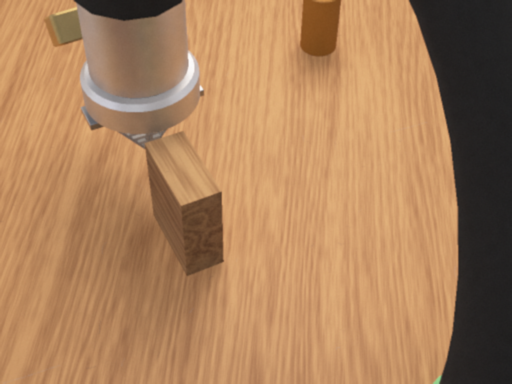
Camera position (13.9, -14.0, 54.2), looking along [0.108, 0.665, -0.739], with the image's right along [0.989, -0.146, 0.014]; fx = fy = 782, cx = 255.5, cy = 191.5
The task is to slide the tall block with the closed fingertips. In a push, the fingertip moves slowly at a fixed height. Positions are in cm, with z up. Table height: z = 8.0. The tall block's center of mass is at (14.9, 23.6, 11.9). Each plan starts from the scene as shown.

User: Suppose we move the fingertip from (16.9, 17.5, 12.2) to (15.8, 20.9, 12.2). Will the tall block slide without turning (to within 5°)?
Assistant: Yes

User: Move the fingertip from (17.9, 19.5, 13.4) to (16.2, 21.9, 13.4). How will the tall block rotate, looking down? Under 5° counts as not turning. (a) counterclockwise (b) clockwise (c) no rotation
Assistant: c
